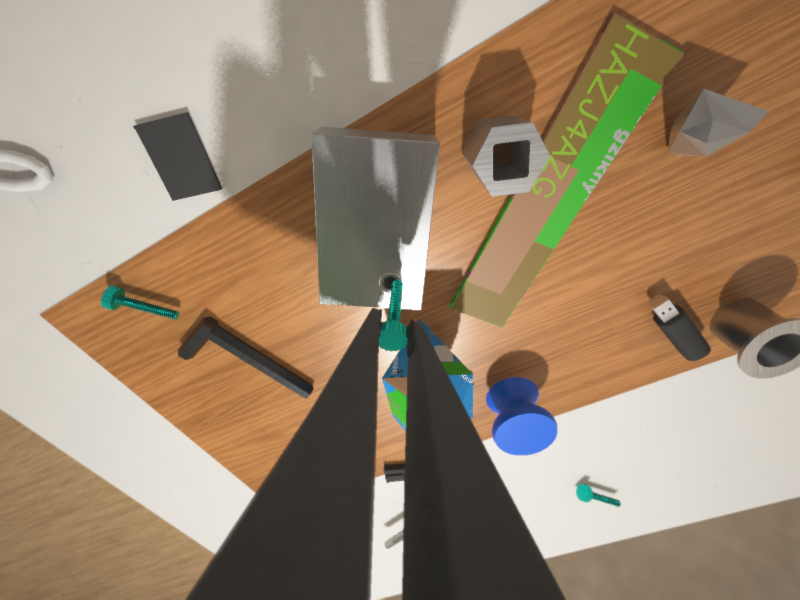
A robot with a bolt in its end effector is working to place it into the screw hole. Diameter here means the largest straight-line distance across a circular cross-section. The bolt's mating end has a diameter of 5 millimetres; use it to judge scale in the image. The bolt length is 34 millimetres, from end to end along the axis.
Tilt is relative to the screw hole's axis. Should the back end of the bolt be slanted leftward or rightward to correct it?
It should be slanted rightward.

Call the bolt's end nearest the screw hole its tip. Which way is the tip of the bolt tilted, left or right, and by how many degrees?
Right, 3 degrees

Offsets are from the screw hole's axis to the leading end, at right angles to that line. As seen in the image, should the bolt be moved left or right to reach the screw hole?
Left

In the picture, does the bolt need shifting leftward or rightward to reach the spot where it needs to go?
It needs shifting leftward.

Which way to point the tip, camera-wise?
Away from the camera.
